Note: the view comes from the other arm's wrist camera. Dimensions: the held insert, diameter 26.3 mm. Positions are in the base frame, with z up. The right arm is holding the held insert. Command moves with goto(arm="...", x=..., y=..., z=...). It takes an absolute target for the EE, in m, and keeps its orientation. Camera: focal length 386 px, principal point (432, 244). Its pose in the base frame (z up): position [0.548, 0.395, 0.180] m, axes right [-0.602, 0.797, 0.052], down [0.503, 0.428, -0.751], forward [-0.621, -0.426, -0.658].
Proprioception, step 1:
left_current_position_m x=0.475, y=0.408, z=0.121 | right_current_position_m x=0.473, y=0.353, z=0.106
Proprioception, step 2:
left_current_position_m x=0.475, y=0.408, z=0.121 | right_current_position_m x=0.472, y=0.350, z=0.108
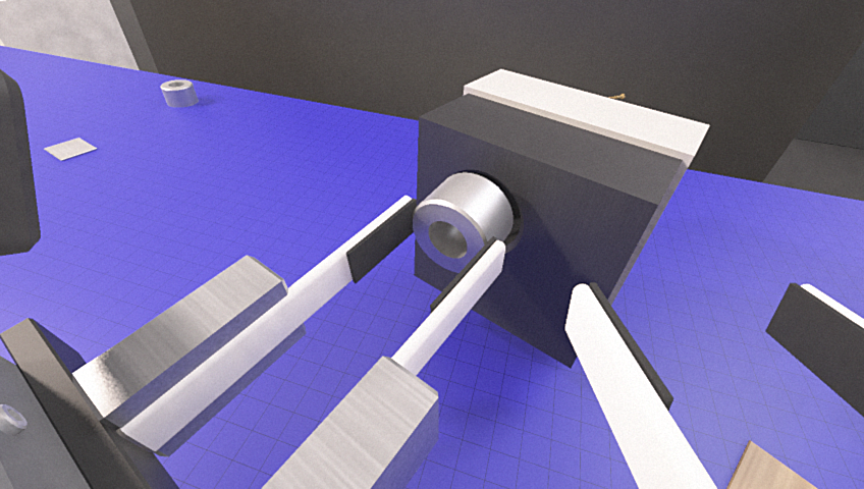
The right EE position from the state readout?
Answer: x=0.472, y=0.350, z=0.108
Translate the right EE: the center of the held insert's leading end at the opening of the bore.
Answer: goto(arm="right", x=0.463, y=0.348, z=0.100)
